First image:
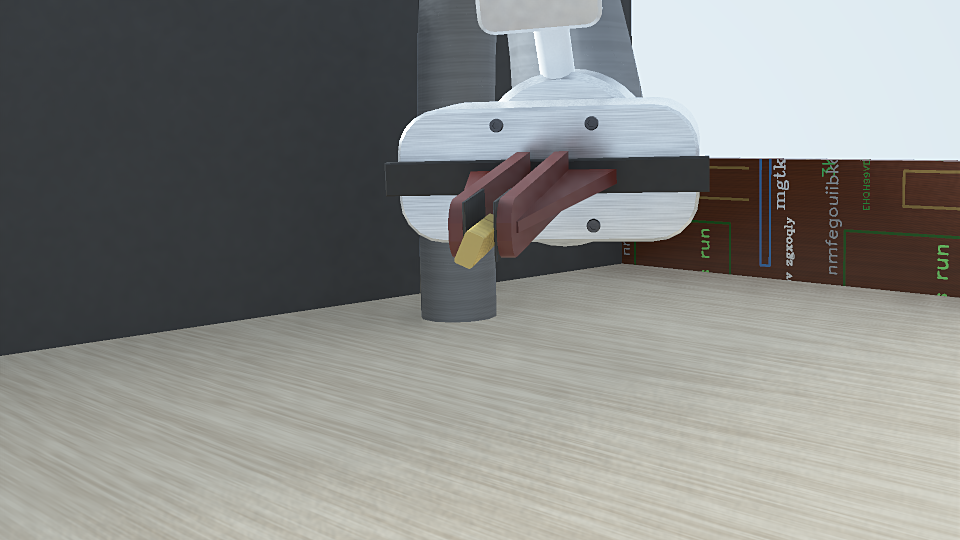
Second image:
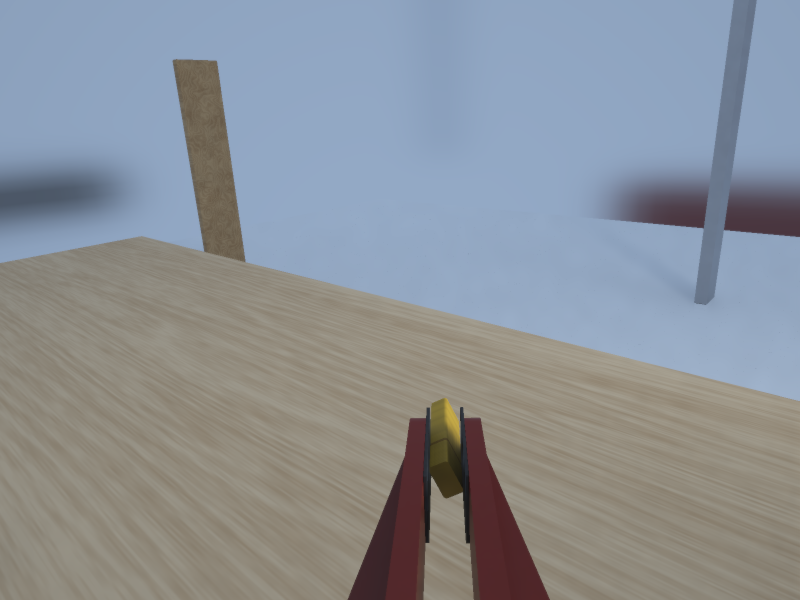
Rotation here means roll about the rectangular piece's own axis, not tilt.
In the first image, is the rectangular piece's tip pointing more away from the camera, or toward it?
toward
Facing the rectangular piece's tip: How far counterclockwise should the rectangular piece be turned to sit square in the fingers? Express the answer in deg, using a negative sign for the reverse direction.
25
